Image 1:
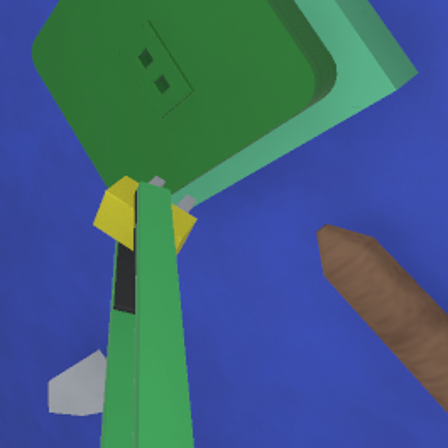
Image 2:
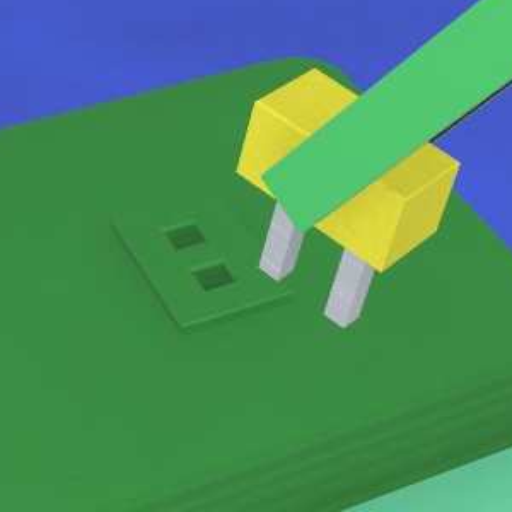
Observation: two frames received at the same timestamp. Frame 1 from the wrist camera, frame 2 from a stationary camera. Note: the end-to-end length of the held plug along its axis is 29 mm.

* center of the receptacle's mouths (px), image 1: [152, 71]
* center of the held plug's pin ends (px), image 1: [174, 191]
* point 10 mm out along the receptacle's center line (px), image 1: [135, 75]
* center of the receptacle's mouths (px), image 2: [199, 253]
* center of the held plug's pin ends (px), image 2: [308, 292]
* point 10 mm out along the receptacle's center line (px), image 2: [197, 205]
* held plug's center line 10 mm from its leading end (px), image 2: [324, 239]
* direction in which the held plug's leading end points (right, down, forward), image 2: [-0.25, 0.79, 0.57]
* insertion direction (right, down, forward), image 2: [-0.03, 0.84, 0.55]
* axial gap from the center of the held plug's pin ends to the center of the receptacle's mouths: 24.1 mm
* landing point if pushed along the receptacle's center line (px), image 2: [307, 418]
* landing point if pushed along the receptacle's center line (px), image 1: [211, 169]

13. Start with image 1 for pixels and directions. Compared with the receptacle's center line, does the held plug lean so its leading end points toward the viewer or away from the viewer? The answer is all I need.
away

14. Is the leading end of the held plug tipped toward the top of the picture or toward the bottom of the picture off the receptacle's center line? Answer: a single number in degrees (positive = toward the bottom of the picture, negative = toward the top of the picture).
-6

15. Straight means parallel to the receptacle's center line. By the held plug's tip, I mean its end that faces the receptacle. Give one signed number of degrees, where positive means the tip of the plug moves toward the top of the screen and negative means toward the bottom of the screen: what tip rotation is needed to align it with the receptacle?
-6

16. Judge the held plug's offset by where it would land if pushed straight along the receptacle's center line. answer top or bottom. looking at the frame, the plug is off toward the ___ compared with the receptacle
bottom

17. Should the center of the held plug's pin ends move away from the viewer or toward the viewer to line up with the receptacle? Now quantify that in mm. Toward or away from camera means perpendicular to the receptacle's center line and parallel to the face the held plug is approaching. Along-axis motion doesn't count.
away, 9.3 mm

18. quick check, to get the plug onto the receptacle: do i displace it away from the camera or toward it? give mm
away from the camera, 9.3 mm

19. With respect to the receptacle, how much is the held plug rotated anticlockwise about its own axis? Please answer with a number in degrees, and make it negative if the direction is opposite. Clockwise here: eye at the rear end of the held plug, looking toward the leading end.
+26
